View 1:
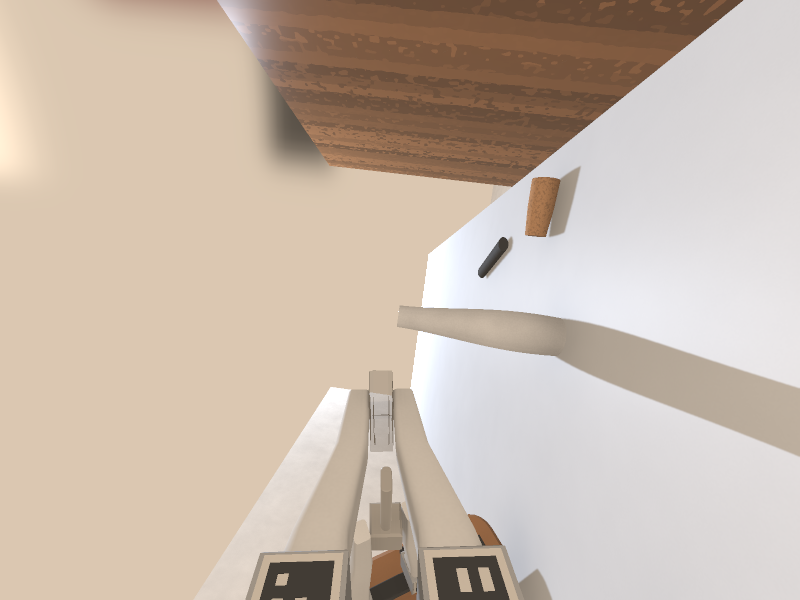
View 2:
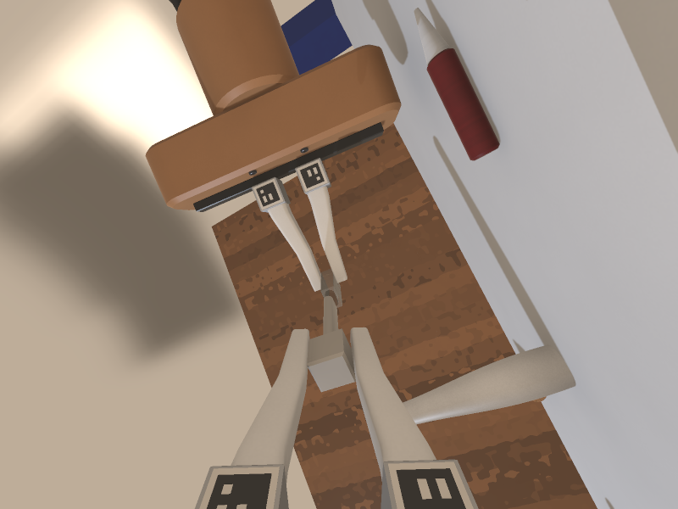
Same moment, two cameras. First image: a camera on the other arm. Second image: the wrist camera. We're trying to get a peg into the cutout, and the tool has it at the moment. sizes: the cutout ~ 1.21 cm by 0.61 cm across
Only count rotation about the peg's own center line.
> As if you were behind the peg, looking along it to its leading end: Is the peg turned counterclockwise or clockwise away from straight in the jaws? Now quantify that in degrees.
counterclockwise, 20.3 degrees
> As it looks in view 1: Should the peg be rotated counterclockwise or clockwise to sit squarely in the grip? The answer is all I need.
counterclockwise
